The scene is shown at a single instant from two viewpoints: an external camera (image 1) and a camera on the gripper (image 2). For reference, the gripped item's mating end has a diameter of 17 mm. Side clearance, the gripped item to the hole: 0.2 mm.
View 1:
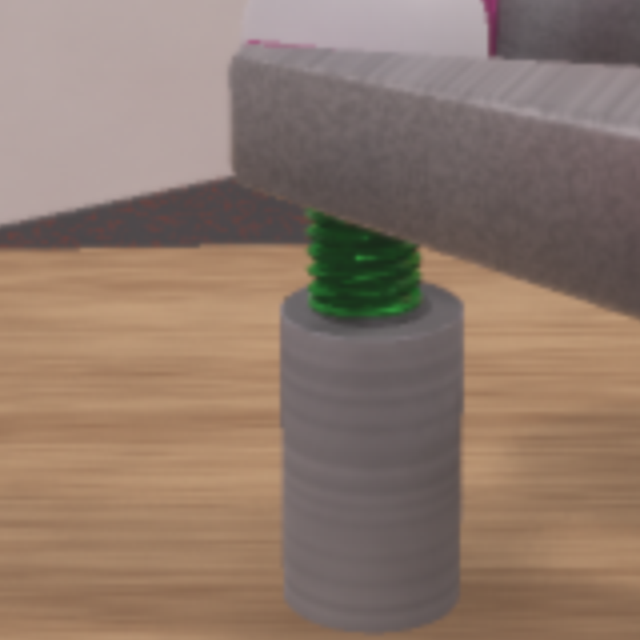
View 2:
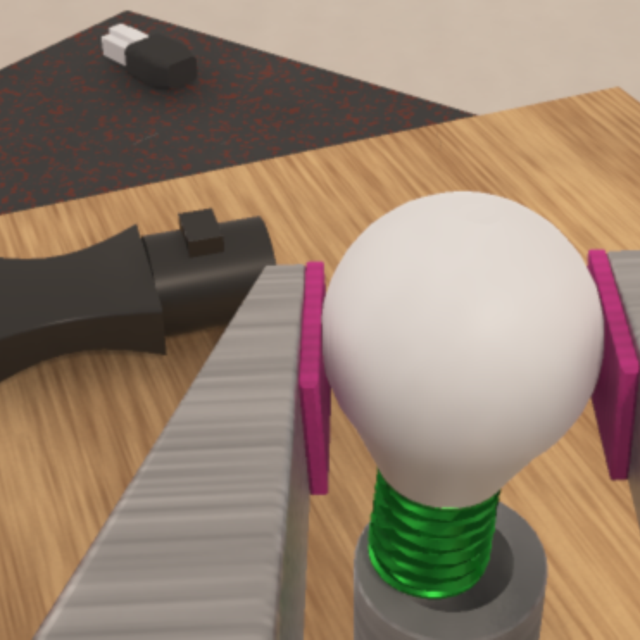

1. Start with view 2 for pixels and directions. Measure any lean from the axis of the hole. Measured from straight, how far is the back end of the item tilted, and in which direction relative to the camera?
3°, away from the camera

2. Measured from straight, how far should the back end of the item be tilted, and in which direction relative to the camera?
3°, toward the camera

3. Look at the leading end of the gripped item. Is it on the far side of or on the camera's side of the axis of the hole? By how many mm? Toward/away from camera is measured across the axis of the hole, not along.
Camera's side, 0.6 mm
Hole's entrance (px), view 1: [371, 305]
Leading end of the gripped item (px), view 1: [364, 304]
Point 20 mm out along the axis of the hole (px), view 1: [371, 174]
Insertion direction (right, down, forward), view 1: [0.05, 0.92, 0.39]
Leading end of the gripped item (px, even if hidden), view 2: [427, 553]
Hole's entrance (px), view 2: [450, 559]
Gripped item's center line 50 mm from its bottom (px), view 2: [475, 246]
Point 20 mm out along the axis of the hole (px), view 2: [457, 453]
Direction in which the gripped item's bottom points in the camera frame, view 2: [-0.11, 0.87, 0.48]
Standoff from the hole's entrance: 1.4 mm
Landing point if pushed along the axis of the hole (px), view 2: [426, 561]
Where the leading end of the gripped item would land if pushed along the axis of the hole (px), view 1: [364, 313]

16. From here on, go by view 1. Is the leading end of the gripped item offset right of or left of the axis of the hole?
Left

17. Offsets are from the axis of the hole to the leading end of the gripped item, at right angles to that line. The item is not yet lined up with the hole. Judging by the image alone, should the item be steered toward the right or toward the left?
Toward the right

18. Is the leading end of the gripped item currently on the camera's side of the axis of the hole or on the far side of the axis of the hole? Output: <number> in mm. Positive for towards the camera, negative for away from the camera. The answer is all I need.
3.2

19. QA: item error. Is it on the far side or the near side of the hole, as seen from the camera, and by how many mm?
Near side, 3.2 mm
